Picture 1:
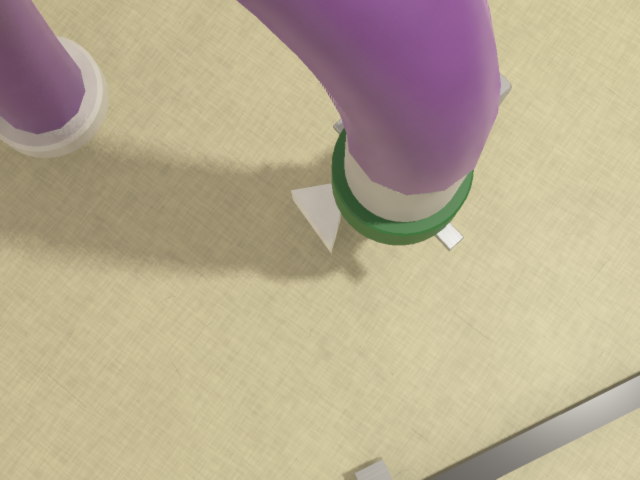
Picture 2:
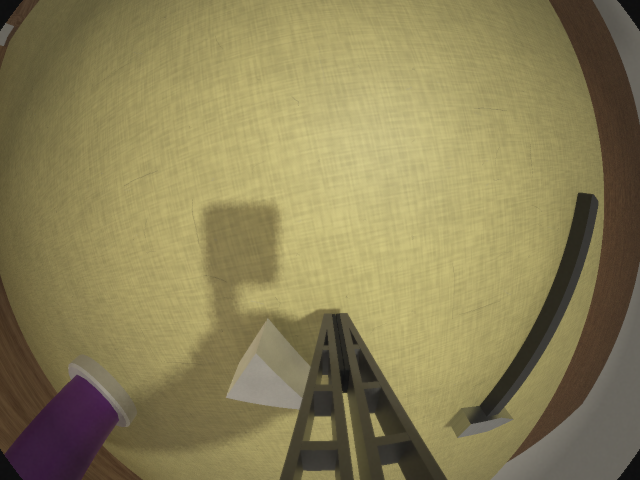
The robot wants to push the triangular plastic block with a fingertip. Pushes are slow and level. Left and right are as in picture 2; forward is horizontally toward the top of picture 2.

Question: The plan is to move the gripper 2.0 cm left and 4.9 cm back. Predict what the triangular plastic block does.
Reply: It slides, and turns clockwise by about 40° (seen from above).
